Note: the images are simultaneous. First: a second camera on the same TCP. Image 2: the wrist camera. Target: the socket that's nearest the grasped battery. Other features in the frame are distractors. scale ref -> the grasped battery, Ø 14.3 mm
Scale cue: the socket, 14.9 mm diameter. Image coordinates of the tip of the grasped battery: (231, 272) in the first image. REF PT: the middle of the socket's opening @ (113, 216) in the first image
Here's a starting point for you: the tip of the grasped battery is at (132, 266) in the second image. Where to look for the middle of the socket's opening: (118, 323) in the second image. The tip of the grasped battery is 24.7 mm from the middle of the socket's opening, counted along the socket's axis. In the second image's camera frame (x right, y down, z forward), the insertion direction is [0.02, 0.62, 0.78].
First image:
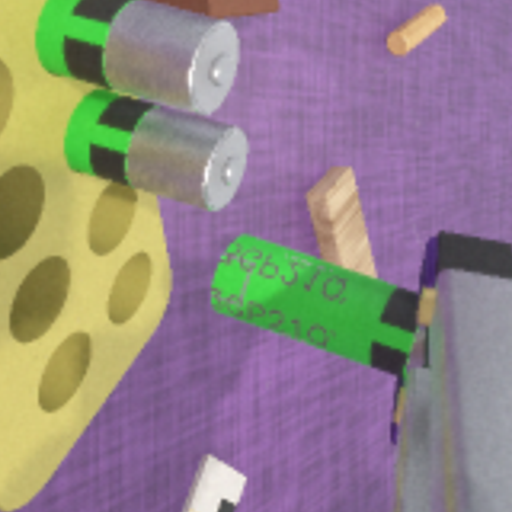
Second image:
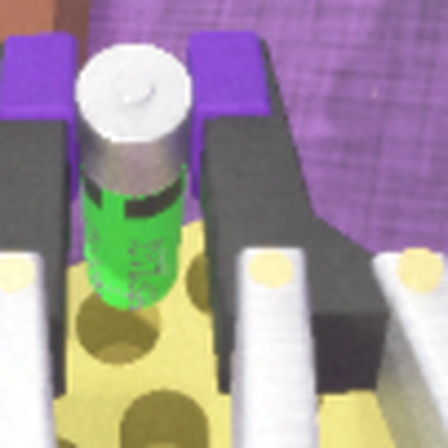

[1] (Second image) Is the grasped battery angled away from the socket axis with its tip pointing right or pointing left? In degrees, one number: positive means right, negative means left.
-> -1

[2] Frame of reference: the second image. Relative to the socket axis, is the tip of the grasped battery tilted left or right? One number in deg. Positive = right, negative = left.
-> -1

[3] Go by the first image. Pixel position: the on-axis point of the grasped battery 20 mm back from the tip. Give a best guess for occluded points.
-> (334, 308)

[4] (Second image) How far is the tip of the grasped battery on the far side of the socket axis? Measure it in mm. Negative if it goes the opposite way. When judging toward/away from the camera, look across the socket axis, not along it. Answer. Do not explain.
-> -2.1

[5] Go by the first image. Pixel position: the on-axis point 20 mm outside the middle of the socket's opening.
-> (213, 246)

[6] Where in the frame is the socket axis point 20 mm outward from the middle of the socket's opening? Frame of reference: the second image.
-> (115, 269)

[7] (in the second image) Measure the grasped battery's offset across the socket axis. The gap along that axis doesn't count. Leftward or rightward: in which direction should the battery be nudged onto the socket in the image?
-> Leftward

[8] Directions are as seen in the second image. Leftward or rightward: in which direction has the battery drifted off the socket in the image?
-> Rightward

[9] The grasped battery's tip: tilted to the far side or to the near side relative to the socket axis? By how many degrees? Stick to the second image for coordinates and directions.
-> far side, 2 degrees

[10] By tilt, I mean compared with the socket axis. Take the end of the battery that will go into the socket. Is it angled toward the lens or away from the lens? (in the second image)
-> Away from the lens

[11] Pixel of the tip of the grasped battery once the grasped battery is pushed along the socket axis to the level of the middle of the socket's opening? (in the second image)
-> (134, 334)

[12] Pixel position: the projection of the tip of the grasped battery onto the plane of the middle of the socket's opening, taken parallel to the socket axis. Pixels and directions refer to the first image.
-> (105, 233)

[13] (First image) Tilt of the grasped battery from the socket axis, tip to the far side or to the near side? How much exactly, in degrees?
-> far side, 1 degree
